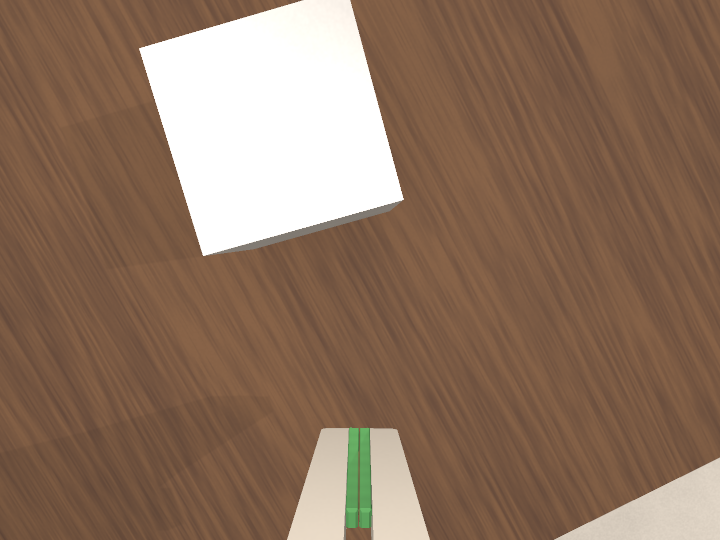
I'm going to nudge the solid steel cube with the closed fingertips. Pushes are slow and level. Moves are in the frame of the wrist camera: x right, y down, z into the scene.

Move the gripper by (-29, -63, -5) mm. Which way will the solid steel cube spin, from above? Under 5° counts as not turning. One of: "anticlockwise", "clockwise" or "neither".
clockwise

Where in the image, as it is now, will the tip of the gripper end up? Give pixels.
(230, 159)

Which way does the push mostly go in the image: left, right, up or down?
up
